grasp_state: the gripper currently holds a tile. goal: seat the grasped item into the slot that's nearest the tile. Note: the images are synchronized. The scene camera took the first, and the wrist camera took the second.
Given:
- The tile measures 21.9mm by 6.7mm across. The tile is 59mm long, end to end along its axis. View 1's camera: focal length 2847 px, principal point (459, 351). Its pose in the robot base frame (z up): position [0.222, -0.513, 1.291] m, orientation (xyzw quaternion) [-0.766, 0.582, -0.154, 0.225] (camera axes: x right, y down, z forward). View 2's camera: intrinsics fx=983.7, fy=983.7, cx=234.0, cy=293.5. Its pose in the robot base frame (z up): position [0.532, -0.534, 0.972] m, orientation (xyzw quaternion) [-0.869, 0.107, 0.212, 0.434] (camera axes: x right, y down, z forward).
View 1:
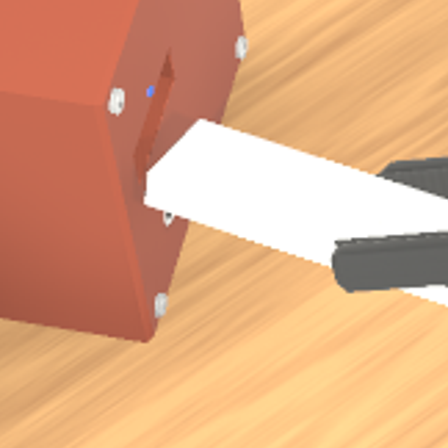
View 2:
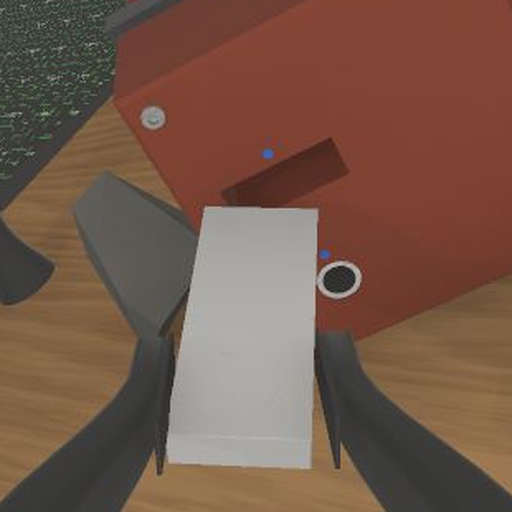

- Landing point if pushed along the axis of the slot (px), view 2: (259, 208)
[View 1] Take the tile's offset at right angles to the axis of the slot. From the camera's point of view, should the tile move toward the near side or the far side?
Toward the far side.
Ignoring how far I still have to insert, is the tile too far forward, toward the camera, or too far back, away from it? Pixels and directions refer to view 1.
It's too far forward.
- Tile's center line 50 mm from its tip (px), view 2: (242, 409)
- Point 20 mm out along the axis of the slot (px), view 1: (262, 133)
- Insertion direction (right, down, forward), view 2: [-0.07, -0.57, 0.82]
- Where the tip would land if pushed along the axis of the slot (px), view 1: (146, 156)
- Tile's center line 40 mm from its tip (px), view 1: (378, 229)
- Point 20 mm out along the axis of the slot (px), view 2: (296, 236)
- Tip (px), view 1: (172, 160)
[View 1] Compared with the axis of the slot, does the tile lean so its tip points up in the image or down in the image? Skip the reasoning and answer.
Up
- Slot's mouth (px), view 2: (284, 183)
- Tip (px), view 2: (261, 221)
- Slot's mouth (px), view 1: (154, 116)
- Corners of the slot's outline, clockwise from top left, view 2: (219, 192), (331, 137), (349, 173), (240, 226)
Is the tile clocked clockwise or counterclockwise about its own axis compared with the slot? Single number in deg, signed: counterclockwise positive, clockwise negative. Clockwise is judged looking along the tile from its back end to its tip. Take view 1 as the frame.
-26
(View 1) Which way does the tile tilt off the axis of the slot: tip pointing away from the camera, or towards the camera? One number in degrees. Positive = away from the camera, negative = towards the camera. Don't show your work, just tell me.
5
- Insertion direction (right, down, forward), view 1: [-0.98, -0.16, 0.13]
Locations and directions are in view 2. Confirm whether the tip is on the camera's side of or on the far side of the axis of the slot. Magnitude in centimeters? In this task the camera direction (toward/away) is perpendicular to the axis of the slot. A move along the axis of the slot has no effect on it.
Far side, 0.46 cm
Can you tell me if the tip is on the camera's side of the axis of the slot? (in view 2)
No
